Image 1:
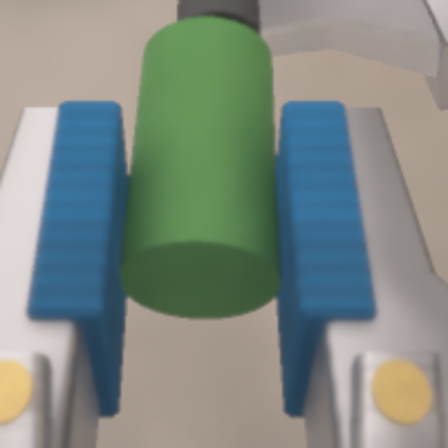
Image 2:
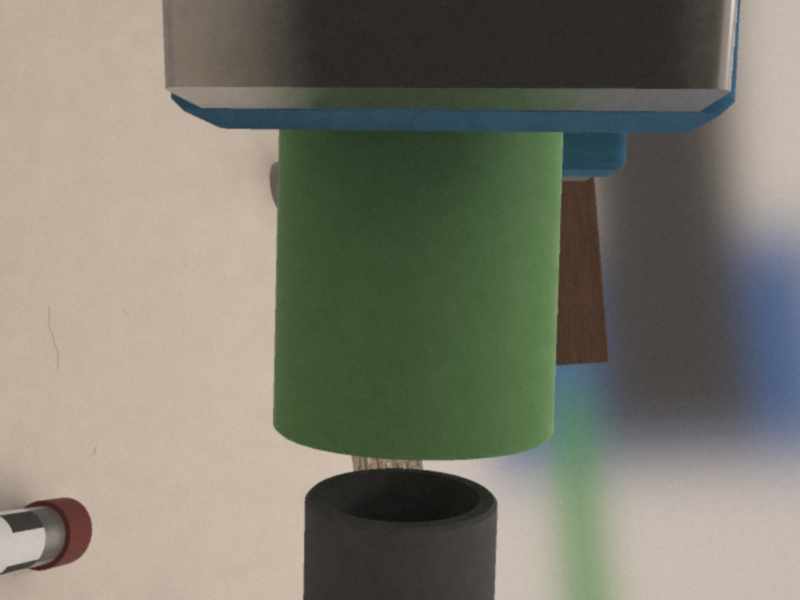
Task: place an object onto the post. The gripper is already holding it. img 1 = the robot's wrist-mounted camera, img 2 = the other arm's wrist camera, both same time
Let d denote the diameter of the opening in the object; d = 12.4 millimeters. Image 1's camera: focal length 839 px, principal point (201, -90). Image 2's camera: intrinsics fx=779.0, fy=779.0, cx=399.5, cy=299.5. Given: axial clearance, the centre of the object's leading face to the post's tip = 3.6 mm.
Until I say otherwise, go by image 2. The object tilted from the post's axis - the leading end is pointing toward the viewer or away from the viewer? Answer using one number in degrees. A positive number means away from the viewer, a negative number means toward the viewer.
-2

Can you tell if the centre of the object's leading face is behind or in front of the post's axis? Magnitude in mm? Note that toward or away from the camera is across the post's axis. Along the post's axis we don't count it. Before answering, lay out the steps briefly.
Image 2: leading end at (412, 428), post at (401, 494)
Image 1: leading end at (207, 59), post at (219, 40)
Let g be the gap along the axis, d the offset away from image 2's camera, and s the offset to the right in image 2
s ≈ 0.6 mm
In image 2 it looks 3.9 mm out along the axis: 0.95 g + 0.31 d = 3.9
In image 1 it looks -1.5 mm across the axis (right is positive): -1.0 d - 0.06 s = -1.5
Solving: g = 3.6 mm, d = 1.5 mm
So: Behind, 1.5 mm
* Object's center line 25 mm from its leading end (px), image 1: (200, 241)
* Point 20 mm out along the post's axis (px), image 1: (221, 172)
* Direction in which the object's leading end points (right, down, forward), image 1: [0.03, -0.64, 0.76]
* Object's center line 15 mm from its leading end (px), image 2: (419, 180)
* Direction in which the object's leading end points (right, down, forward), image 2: [-0.03, 1.00, 0.04]
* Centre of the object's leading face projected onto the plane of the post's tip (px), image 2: (411, 486)
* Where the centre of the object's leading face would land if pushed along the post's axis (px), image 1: (207, 38)

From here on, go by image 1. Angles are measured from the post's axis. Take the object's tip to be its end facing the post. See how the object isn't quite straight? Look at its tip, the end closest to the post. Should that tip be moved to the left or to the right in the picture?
Left
